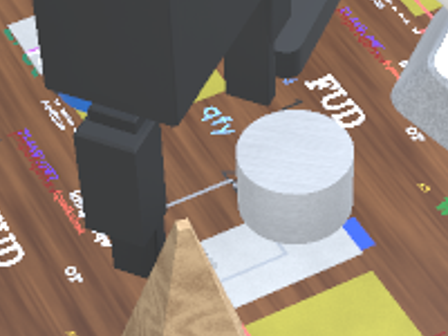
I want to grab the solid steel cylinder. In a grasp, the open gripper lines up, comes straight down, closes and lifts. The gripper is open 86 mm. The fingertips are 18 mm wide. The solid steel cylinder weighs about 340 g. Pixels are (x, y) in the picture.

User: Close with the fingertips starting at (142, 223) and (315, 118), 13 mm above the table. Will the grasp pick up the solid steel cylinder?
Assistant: No.
